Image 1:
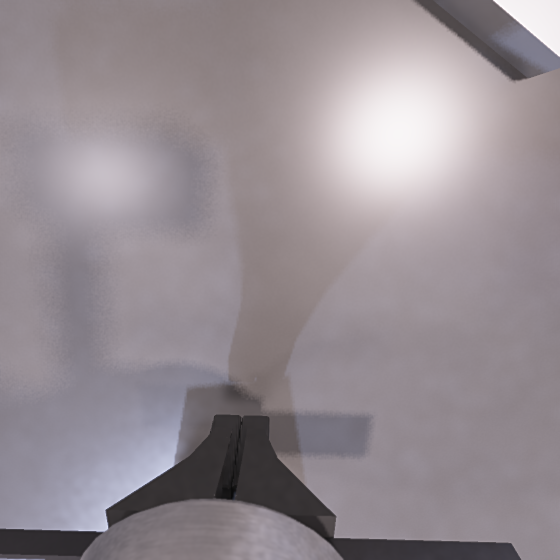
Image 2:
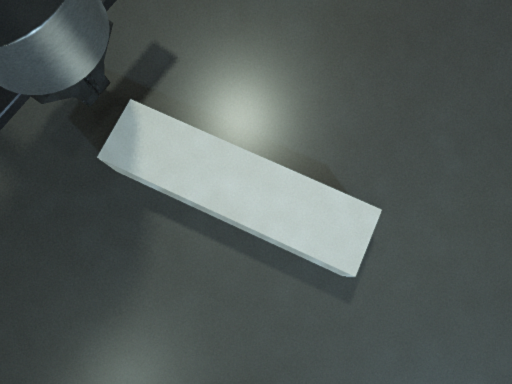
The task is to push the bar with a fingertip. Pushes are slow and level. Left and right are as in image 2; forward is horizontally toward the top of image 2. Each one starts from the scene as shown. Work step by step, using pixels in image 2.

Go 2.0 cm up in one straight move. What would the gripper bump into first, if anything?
Path of the gripper's tip: (94, 90) to (77, 72)
Height above the table: 0.9 cm to 3.0 cm
Nothing is in the way.
Answer: Nothing

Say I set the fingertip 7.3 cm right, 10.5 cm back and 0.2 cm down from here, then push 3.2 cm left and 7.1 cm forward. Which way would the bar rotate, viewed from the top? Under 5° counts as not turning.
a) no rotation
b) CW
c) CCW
Center of mass: (238, 189)
Path: (217, 279) to (162, 148)
Looking along the push, its line passes 2.9 cm left of the center of mass.
Pushing on the left turns it clockwise.
Answer: b

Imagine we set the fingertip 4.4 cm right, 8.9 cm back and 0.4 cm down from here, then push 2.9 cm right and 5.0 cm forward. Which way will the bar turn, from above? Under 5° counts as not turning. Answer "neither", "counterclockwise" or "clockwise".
Center of mass: (238, 189)
Path: (165, 248) to (221, 157)
Looking along the push, its line passes 1.9 cm left of the center of mass.
Pushing on the left turns it clockwise.
Answer: clockwise
